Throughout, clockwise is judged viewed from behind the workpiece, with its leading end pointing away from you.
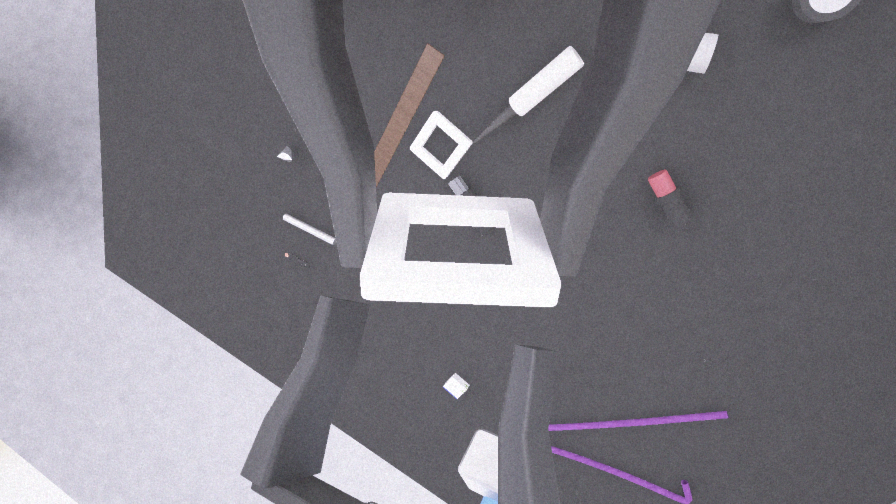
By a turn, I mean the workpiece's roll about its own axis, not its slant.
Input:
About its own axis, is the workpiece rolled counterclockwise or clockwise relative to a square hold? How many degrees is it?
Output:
0 degrees
